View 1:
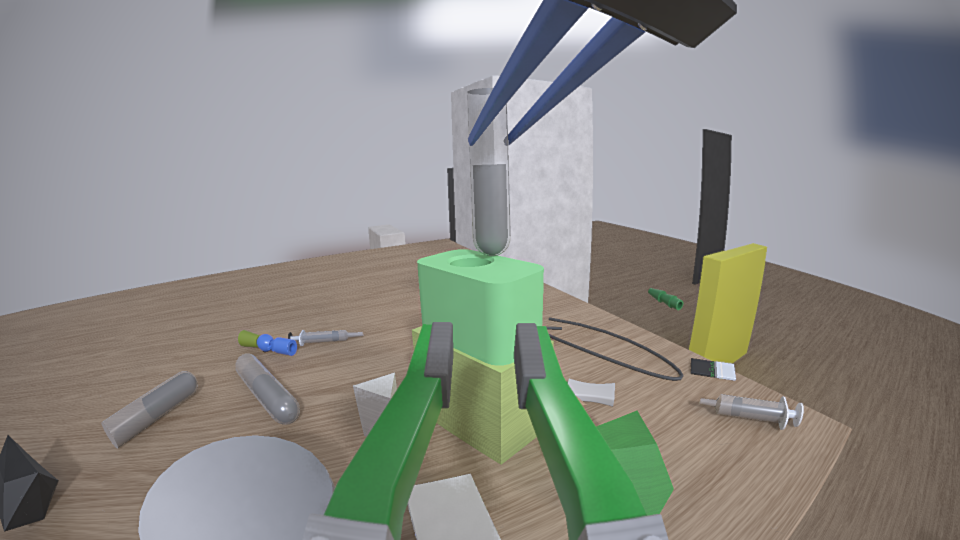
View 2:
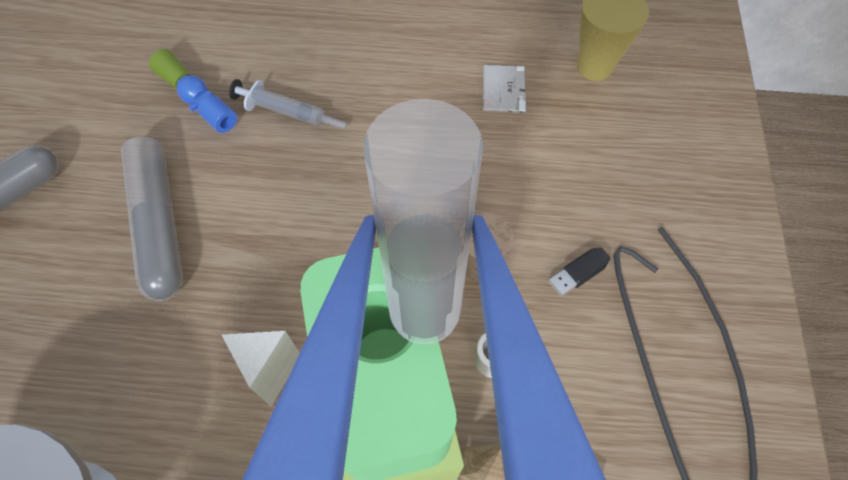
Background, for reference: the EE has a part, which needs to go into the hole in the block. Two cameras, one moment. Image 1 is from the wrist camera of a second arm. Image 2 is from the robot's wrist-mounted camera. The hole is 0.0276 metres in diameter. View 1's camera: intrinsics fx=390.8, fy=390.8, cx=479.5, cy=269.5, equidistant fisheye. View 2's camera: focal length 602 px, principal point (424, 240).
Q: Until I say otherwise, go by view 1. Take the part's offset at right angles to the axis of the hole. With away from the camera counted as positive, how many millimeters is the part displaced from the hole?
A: 10 mm
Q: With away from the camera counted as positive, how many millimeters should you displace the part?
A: -10 mm
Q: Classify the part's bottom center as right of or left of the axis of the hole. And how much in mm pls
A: 15 mm right
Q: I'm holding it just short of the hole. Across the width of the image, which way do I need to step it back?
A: To the left.
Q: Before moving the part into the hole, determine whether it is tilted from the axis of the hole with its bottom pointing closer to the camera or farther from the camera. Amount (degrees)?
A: 1° closer
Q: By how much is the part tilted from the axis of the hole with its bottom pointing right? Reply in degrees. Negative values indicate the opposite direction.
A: +1
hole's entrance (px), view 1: (470, 260)
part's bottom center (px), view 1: (492, 255)
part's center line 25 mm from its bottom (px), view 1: (491, 219)
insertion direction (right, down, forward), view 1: [0.03, 0.96, 0.28]
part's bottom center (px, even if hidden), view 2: (424, 319)
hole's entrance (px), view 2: (377, 322)
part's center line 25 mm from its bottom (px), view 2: (424, 295)
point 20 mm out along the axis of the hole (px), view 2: (373, 304)
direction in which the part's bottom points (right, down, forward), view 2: [0.00, 0.46, 0.89]
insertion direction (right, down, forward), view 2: [0.00, 0.45, 0.89]
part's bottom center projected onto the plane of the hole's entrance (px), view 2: (424, 320)
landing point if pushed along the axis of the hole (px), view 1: (492, 255)
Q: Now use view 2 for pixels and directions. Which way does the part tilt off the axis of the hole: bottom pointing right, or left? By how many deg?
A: 0°
